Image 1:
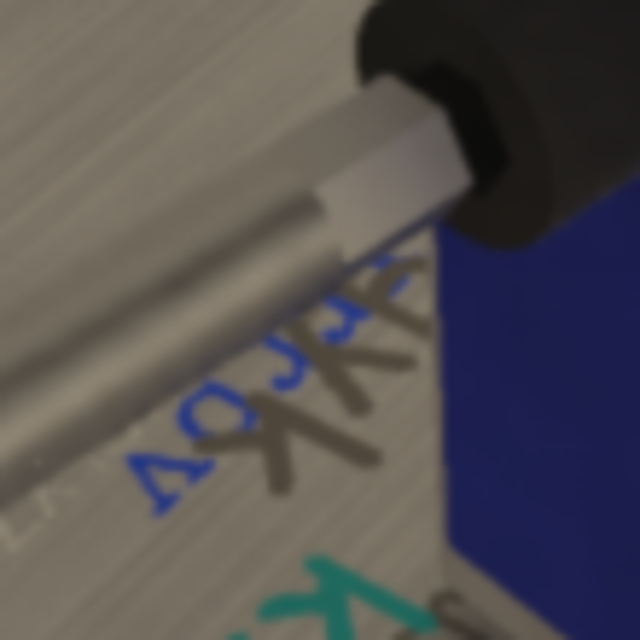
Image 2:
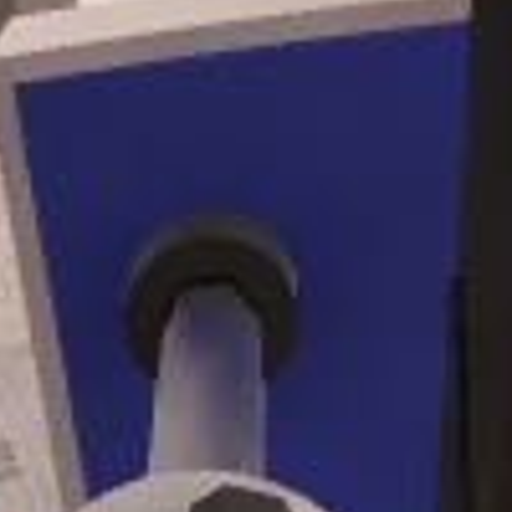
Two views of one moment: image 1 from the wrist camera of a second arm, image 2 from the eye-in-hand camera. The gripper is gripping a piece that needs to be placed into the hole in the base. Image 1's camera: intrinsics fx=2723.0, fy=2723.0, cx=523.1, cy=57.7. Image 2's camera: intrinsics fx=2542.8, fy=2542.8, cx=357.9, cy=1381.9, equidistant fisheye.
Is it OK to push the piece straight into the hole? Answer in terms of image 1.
Yes. It's lined up and straight, so push it straight in.
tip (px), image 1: [423, 141]
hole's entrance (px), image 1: [451, 123]
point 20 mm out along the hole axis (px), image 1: [178, 292]
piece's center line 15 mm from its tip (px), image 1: [219, 268]
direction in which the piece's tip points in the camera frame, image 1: [0.71, -0.44, 0.54]
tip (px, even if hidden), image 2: [211, 324]
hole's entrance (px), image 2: [211, 320]
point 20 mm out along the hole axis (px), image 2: [208, 372]
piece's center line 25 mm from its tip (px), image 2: [209, 393]
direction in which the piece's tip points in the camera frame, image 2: [-0.04, -0.61, 0.79]
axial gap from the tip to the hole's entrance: 2.3 mm
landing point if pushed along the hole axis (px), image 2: [212, 319]
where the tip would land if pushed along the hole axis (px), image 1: [452, 123]
